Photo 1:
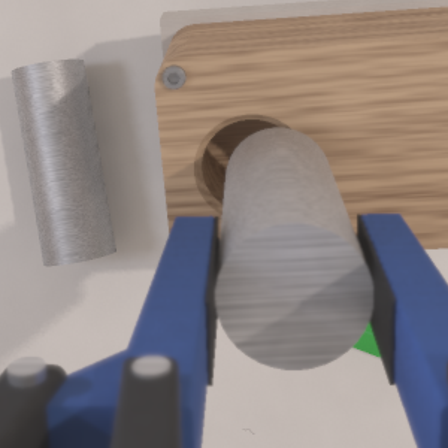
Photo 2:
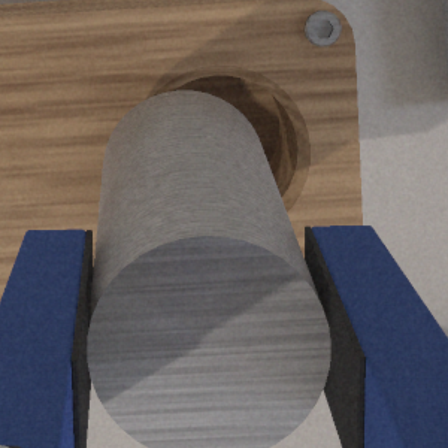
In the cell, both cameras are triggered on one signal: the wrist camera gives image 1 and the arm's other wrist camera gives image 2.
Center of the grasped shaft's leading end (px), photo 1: [278, 178]
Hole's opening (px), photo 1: [251, 169]
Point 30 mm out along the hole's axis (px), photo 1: [252, 215]
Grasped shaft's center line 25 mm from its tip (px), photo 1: [282, 209]
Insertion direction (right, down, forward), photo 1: [0.04, -0.30, 0.95]
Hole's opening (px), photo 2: [220, 154]
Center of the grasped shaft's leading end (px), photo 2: [183, 168]
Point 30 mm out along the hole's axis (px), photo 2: [233, 190]
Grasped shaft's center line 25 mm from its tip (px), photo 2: [190, 216]
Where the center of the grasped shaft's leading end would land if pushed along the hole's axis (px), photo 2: [181, 159]
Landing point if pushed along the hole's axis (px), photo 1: [276, 166]

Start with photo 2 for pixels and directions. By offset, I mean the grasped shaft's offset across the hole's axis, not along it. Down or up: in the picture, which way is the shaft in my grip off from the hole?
down

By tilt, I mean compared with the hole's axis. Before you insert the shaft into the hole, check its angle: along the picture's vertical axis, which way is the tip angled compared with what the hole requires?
Up
